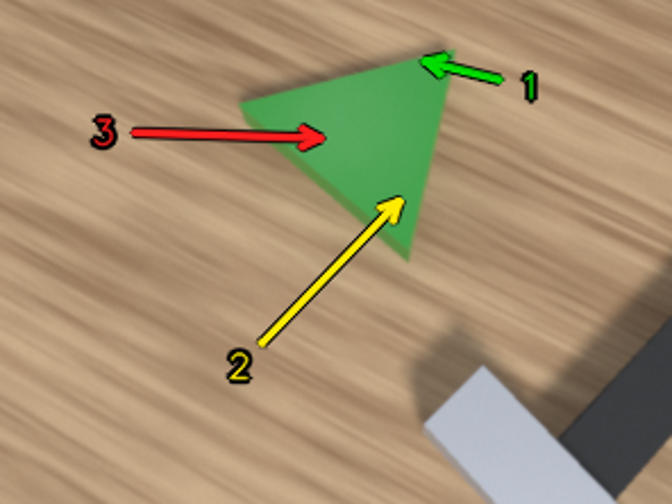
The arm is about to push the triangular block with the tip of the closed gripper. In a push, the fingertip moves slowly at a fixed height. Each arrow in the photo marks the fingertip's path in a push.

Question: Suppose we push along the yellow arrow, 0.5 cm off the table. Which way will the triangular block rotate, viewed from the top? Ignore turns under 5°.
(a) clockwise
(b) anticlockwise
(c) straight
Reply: b
